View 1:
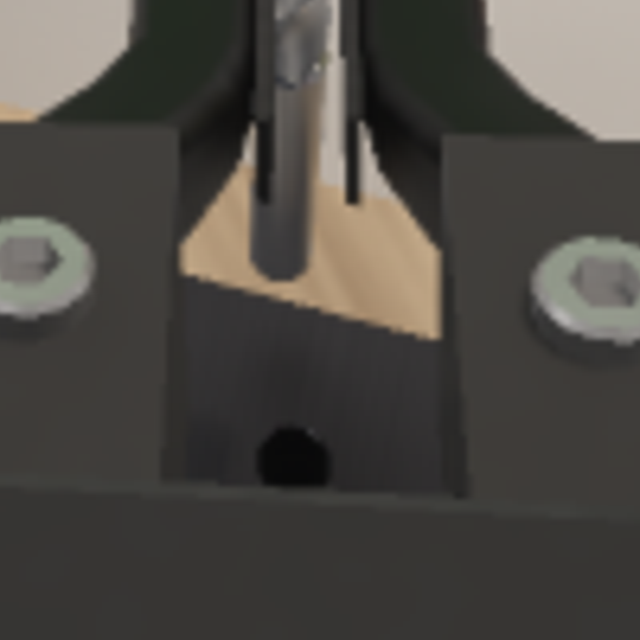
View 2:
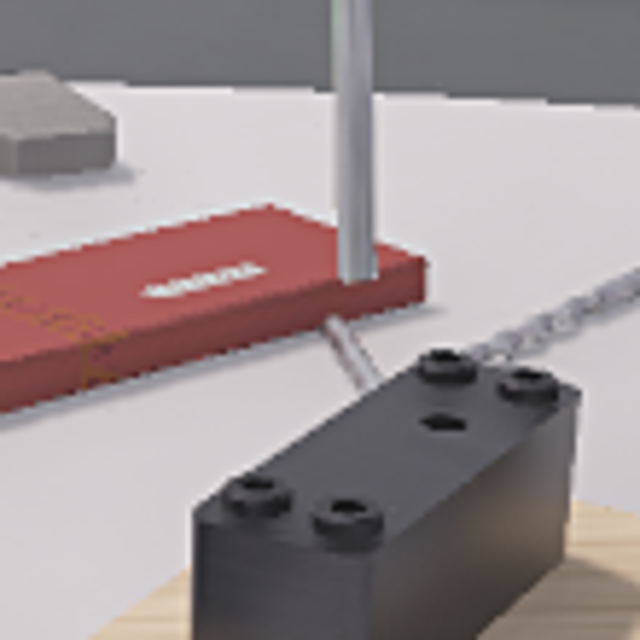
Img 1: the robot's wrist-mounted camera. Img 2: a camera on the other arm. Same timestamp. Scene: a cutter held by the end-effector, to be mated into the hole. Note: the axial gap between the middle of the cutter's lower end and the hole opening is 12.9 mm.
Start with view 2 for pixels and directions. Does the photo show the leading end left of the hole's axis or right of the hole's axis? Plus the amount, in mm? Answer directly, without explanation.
Left, 9 mm
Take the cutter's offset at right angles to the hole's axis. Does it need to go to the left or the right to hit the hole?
right
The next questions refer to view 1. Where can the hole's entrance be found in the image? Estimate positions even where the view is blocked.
(293, 463)
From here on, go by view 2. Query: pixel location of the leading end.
(357, 278)
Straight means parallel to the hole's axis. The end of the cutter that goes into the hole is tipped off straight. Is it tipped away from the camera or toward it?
toward
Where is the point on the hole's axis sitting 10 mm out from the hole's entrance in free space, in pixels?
(452, 319)
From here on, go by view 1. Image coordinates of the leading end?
(280, 254)
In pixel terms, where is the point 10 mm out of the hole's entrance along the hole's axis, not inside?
(292, 425)
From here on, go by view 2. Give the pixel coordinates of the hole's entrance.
(444, 422)
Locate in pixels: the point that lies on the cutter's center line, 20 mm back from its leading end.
(352, 60)
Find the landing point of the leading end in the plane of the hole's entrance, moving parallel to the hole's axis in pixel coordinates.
(349, 411)
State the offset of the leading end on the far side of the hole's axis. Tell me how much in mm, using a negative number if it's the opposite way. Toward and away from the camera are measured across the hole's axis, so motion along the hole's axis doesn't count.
1
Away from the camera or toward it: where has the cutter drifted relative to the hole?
Away from it
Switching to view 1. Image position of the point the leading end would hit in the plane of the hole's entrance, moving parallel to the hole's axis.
(283, 313)
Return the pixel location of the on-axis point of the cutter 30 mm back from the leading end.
(293, 29)
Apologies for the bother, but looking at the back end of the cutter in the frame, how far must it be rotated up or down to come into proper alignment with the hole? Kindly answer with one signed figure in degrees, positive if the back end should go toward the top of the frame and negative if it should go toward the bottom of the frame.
-5°
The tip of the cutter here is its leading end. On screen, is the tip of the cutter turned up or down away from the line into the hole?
down
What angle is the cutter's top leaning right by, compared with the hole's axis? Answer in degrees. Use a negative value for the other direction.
2
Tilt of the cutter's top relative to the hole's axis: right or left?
Right
